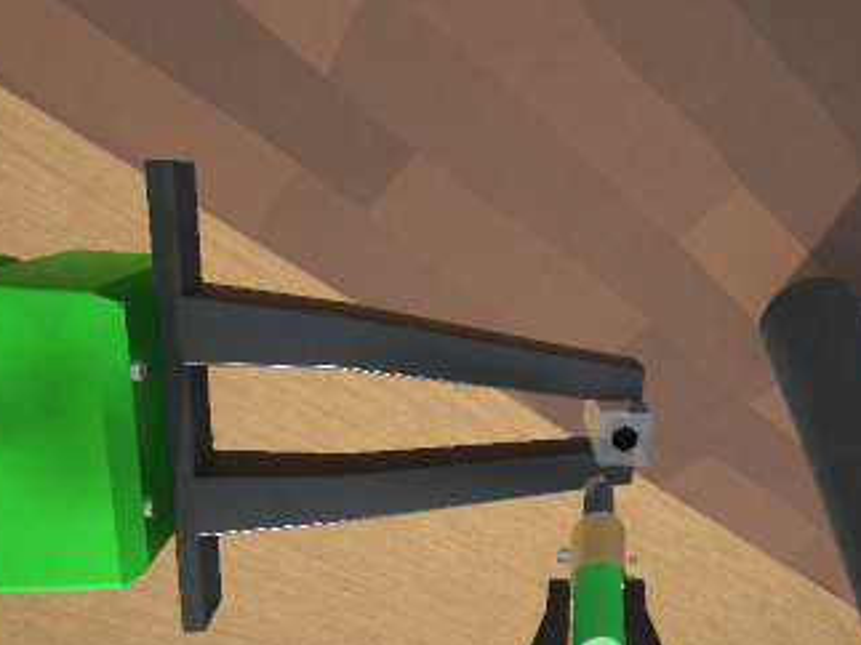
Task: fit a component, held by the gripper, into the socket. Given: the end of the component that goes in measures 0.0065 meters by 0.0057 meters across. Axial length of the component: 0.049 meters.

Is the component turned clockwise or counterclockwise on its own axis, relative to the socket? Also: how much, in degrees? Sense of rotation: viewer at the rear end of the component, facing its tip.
Unclear from this view: probably between 22° clockwise and 7° counterclockwise. I'd look again from closer, or from another side.

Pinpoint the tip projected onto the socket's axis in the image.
(644, 485)

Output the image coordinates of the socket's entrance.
(625, 439)

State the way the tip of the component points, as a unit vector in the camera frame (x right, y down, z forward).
[0.00, -0.52, 0.86]

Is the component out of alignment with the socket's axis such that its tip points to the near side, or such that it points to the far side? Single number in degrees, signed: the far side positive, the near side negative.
-11

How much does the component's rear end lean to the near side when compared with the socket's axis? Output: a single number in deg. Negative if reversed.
-11

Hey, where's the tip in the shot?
(597, 485)

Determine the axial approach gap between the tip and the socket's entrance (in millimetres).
29.5 mm

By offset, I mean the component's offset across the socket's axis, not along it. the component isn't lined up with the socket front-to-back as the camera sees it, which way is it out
forward, toward the camera

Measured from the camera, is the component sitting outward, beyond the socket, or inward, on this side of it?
Inward

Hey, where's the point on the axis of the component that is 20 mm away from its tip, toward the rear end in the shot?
(597, 546)

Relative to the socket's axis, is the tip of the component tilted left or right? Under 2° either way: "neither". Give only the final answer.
Right

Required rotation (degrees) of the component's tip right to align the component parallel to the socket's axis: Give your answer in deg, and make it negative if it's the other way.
-11

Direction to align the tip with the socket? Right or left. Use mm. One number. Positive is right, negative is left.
+10.4

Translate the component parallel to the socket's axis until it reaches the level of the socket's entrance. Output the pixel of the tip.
(584, 438)

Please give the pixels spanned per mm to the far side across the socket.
3.3
